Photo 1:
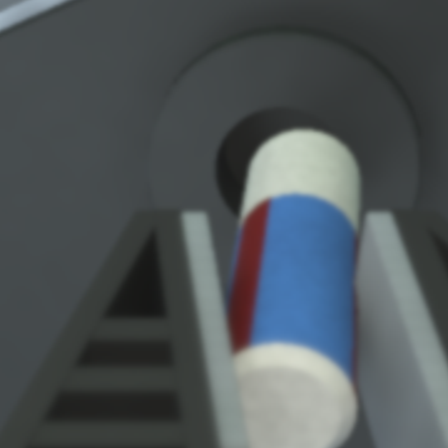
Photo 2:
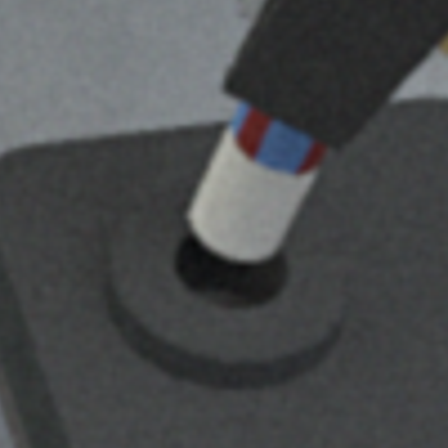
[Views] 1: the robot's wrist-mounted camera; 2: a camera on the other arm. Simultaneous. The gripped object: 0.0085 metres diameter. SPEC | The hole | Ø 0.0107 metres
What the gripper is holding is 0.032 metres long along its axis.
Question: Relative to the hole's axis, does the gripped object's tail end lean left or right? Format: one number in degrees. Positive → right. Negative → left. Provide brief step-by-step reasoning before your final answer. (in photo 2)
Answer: Tip at (232, 231)
10 mm back along its center line: (270, 153)
If it were straight, that would be at (250, 148)
The difference has a component of 20.3 px right
At about 11.47 px/mm, that's 20.3 / 11.47 = 1.8 mm
Its tail end leans asin(1.8 / 10) = 10° that way, so its tip points left
So: +10
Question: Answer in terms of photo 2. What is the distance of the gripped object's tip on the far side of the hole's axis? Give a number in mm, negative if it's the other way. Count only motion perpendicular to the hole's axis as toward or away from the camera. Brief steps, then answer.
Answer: Photo 2: tip at (232, 231), hole at (230, 266)
Photo 1: tip at (304, 175), hole at (280, 171)
Let g be the gap along the axis, d the offset away from photo 2's camera, and s the offset to the right in photo 2
s ≈ -0.6 mm
In photo 2 it looks 3.2 mm out along the axis: 0.71 g + 0.7 d = 3.2
In photo 1 it looks 1.9 mm across the axis (right is positive): 0.99 d + 0.1 s = 1.9
Solving: g = 2.6 mm, d = 2.0 mm
So: +2.0
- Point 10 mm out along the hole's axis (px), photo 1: (273, 206)
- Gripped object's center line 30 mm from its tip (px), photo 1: (283, 390)
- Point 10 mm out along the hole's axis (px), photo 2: (248, 186)
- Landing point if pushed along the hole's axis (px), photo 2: (228, 251)
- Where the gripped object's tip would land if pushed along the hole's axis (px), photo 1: (305, 166)
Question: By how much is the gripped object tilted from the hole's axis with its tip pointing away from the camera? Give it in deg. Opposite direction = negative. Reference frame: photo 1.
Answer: -10
